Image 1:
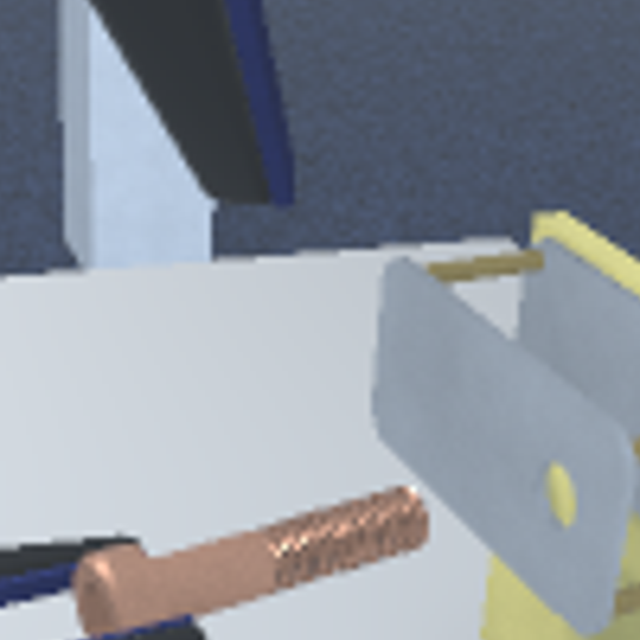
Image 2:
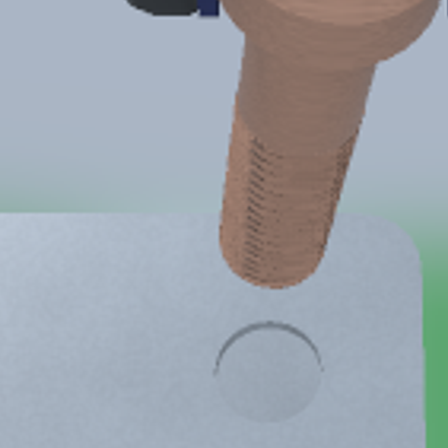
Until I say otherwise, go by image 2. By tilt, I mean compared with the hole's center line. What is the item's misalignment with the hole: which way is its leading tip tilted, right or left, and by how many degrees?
Left, 7 degrees
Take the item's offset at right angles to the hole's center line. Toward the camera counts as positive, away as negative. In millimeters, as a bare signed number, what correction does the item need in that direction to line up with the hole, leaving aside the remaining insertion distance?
3.7
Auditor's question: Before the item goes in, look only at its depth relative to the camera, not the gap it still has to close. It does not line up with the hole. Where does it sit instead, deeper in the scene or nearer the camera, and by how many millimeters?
Deeper in the scene, 3.7 mm
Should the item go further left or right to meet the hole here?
left
